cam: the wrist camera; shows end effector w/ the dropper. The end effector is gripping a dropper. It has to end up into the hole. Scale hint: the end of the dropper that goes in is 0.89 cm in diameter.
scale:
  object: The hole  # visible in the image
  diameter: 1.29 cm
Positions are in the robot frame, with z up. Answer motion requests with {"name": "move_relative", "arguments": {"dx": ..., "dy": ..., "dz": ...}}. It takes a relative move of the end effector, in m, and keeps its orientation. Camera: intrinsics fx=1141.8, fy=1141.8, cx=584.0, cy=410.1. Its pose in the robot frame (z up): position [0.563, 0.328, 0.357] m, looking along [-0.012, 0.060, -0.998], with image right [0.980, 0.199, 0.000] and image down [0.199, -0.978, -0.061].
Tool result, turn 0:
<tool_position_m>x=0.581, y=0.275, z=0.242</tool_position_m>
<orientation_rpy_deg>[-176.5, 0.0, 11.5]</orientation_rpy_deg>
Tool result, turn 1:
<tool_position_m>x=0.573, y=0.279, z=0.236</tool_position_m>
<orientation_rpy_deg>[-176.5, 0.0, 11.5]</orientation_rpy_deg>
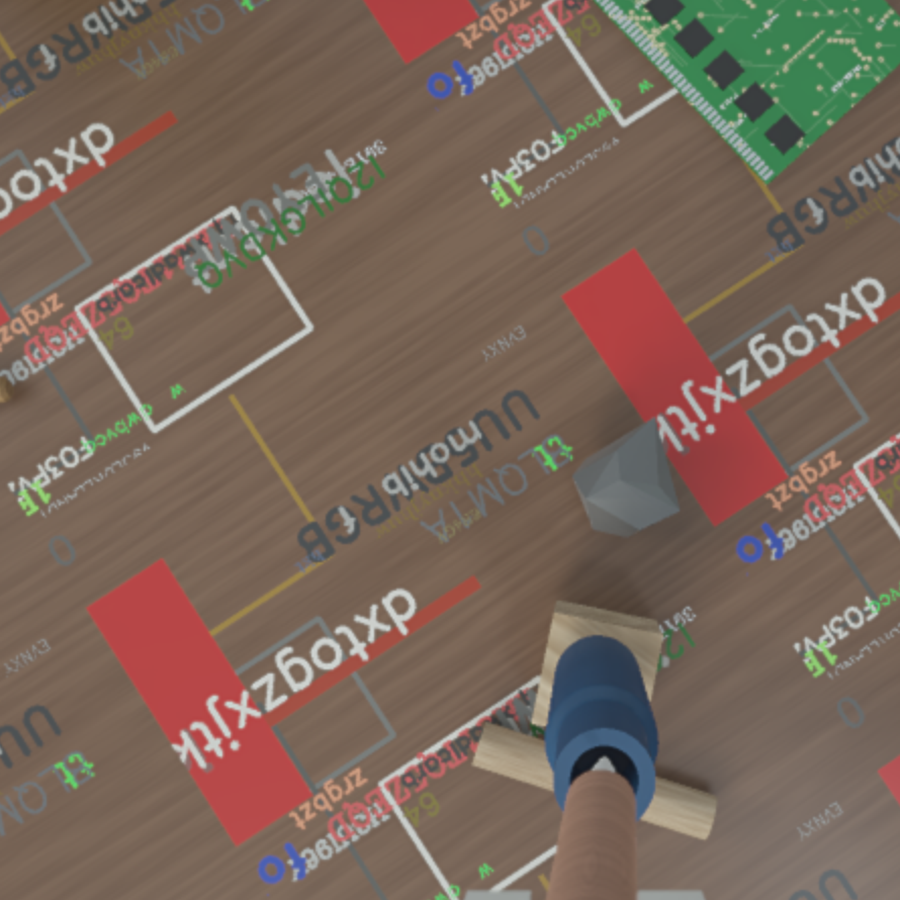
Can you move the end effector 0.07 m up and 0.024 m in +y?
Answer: {"name": "move_relative", "arguments": {"dx": 0.000, "dy": 0.024, "dz": 0.070}}
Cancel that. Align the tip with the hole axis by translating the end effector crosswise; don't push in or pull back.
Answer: {"name": "move_relative", "arguments": {"dx": 0.001, "dy": -0.004, "dz": 0.000}}
